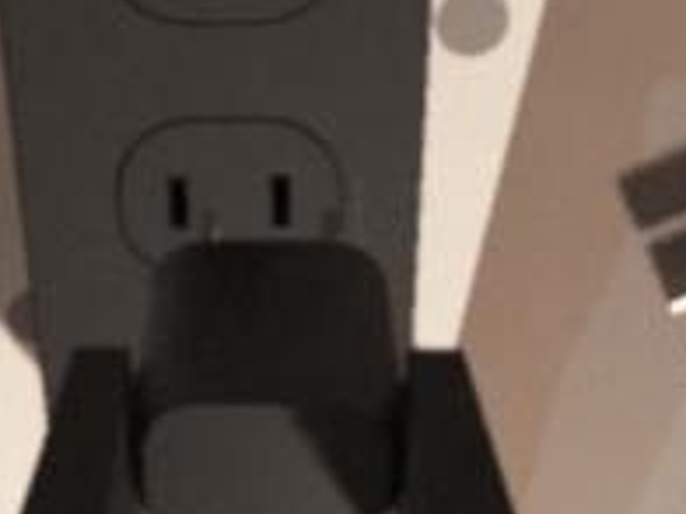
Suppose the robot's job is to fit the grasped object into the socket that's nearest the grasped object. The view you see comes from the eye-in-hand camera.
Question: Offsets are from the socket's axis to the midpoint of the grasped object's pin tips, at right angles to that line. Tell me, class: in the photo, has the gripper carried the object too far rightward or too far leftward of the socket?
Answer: It has carried it too far rightward.
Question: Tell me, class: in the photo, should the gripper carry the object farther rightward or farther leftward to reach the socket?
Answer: It should carry it farther leftward.
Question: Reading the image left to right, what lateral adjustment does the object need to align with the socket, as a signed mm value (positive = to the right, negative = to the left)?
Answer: -4.6 mm
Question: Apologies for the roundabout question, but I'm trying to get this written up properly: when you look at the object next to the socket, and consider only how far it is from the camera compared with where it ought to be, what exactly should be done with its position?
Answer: Move it farther from the camera
